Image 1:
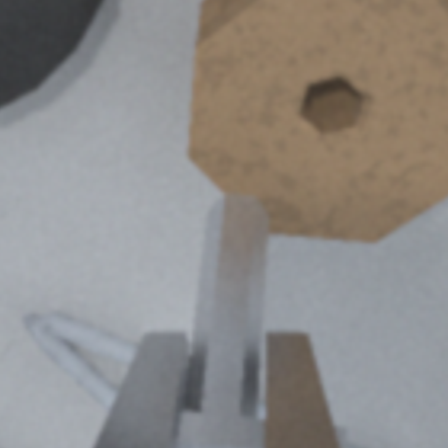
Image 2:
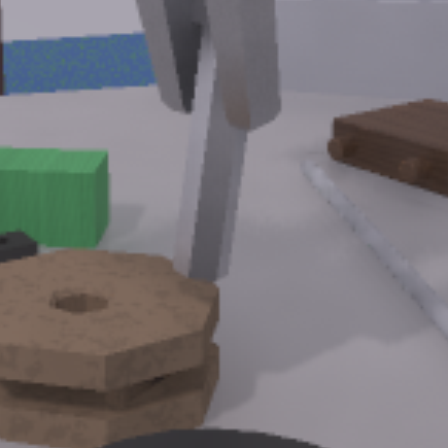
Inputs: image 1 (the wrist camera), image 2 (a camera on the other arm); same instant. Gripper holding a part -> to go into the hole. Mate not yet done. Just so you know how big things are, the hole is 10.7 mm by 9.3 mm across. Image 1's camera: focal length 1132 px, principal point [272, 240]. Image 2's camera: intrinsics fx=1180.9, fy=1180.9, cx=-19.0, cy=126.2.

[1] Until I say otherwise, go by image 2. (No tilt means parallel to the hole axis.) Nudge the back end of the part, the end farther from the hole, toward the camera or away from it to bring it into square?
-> Toward the camera
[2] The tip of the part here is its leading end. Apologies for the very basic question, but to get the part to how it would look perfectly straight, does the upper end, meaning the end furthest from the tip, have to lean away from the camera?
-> No
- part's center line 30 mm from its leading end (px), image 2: [221, 111]
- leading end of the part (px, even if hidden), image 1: [238, 212]
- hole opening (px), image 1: [332, 109]
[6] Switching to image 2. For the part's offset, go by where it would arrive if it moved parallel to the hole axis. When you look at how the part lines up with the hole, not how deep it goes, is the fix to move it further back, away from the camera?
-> Yes
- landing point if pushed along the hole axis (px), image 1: [239, 193]
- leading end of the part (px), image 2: [199, 274]
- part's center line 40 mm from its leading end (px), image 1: [220, 407]
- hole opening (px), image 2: [81, 299]
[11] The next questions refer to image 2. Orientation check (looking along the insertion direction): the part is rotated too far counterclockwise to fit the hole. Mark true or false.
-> False
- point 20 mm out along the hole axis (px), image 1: [338, 175]
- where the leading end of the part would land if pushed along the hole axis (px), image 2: [199, 304]
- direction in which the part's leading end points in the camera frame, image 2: [-0.08, 0.97, 0.22]
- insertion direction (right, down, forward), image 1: [0.00, -0.57, 0.82]
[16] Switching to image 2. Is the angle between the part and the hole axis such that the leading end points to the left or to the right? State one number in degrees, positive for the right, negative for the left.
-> -7
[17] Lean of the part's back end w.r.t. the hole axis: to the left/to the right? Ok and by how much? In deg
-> right, 7 deg
